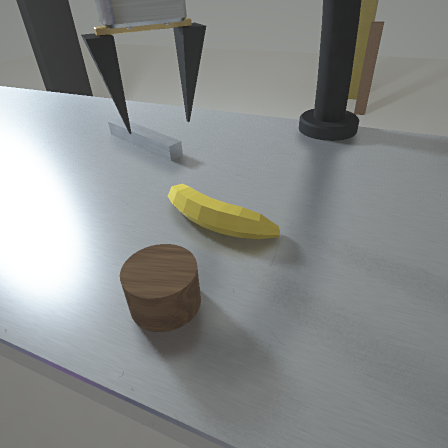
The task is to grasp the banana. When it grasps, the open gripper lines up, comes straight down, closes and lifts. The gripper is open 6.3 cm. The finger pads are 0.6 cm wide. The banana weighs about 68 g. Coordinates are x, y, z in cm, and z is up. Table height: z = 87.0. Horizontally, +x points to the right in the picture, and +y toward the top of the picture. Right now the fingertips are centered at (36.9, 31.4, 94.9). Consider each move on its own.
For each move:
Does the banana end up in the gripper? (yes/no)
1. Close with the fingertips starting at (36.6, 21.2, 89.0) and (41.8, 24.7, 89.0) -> no
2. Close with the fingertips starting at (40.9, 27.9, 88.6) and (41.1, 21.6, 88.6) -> no
